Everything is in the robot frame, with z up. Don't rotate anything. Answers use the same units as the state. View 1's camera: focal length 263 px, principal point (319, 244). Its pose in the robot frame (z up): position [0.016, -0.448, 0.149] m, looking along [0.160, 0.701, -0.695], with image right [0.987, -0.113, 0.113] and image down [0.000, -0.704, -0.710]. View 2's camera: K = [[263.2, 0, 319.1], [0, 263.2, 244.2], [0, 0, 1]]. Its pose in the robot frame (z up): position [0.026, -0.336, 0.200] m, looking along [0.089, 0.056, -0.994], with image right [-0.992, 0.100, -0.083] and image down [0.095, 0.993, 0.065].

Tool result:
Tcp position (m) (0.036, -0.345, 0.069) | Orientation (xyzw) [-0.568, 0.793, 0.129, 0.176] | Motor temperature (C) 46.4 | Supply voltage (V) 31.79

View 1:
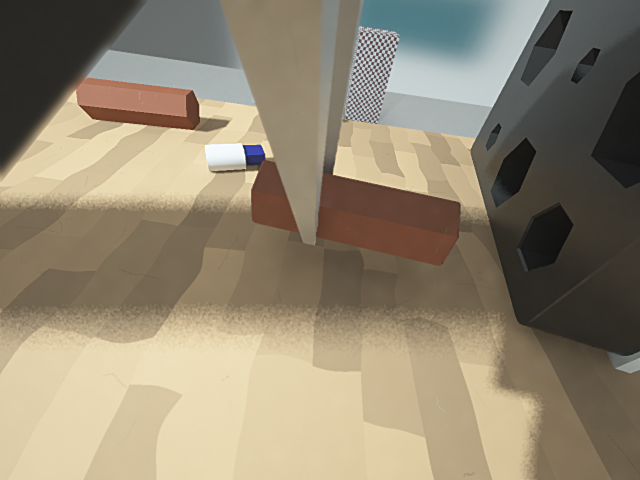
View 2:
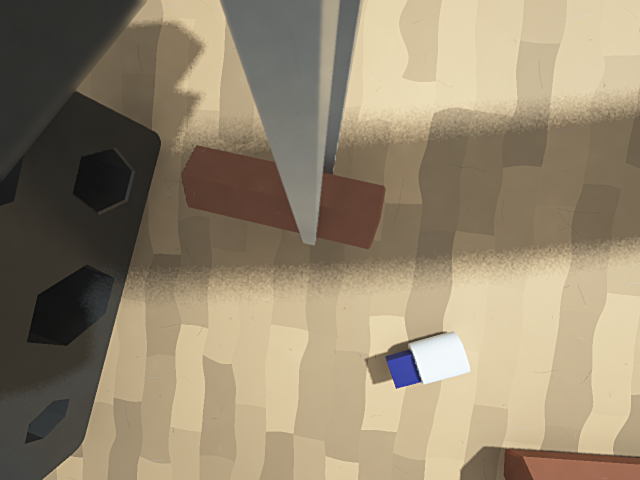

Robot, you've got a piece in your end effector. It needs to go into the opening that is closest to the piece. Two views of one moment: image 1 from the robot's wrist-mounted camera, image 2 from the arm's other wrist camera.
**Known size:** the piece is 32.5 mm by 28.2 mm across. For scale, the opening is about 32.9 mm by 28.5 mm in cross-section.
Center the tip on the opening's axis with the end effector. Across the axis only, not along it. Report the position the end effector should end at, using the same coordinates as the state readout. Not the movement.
(0.042, -0.330, 0.070)
